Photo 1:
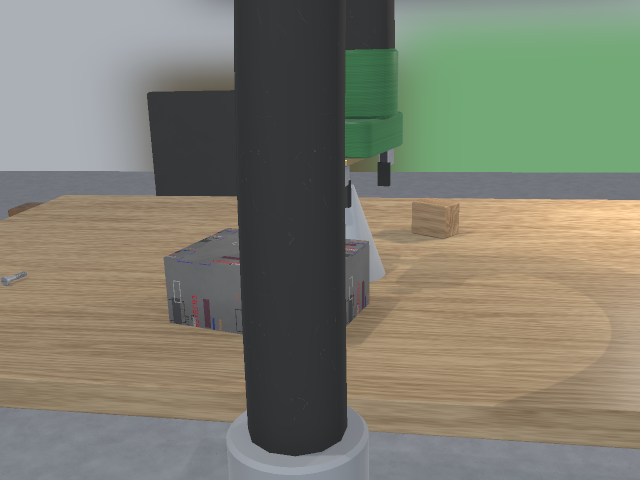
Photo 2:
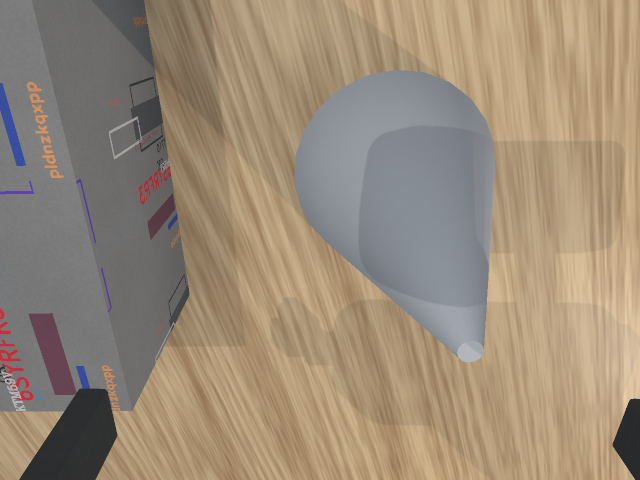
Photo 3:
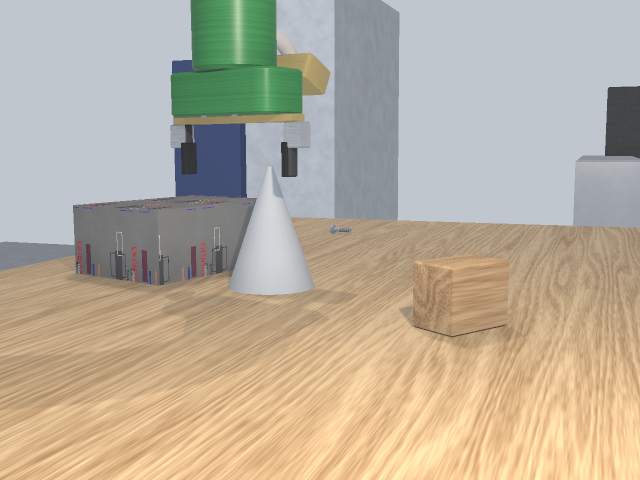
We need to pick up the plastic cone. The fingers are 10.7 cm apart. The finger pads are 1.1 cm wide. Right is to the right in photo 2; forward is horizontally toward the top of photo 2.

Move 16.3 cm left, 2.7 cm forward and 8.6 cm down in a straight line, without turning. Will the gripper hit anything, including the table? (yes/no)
yes
